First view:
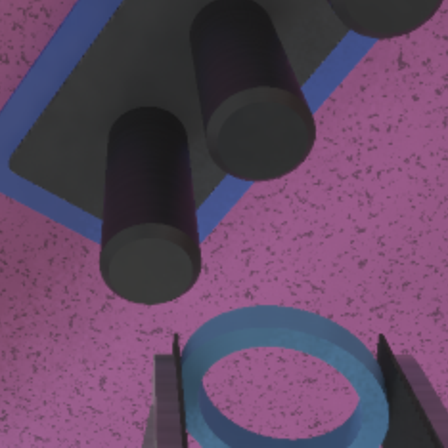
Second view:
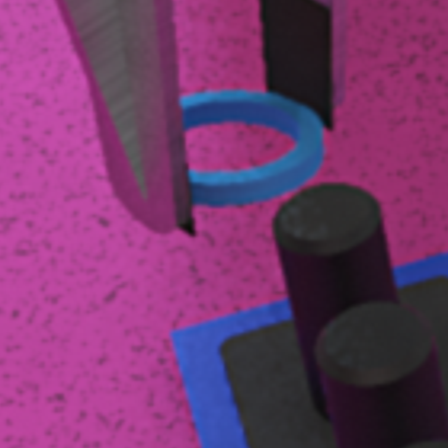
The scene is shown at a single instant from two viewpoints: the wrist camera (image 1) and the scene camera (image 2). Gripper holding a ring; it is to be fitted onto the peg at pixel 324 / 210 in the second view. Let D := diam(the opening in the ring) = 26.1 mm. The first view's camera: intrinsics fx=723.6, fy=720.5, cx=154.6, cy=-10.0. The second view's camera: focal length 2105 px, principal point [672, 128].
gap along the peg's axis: 28.2 mm

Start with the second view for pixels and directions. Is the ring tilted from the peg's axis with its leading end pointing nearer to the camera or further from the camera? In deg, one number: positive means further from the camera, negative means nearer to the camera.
-8

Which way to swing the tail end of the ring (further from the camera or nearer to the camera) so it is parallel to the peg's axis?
nearer

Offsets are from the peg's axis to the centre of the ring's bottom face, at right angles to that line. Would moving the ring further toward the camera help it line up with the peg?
No

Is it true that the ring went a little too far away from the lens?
No
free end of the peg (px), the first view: [150, 272]
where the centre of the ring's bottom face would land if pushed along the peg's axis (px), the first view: [253, 263]
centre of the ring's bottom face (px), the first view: [279, 382]

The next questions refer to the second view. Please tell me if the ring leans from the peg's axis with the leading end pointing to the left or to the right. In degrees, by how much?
9° left

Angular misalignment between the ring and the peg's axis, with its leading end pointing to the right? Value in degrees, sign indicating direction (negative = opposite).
-9
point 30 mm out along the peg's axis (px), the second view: [298, 85]
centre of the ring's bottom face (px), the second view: [226, 158]

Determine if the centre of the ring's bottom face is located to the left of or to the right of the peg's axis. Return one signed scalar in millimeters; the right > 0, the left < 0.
-15.2

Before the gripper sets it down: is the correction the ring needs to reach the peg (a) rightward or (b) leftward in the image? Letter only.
a
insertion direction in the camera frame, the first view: [-0.02, -0.36, 0.93]
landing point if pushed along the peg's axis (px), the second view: [255, 277]
